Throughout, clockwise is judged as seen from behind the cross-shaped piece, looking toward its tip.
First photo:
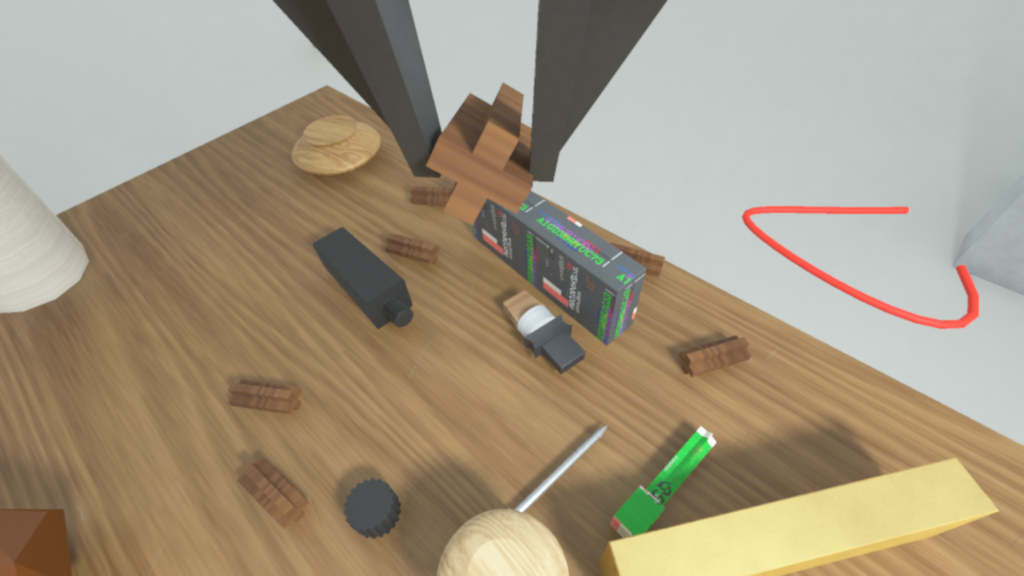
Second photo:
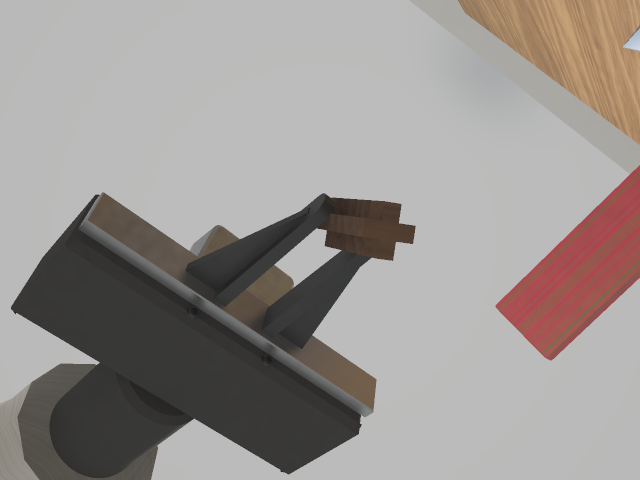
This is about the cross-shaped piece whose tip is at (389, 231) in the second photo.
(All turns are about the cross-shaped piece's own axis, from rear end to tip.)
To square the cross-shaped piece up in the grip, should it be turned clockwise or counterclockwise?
Counterclockwise
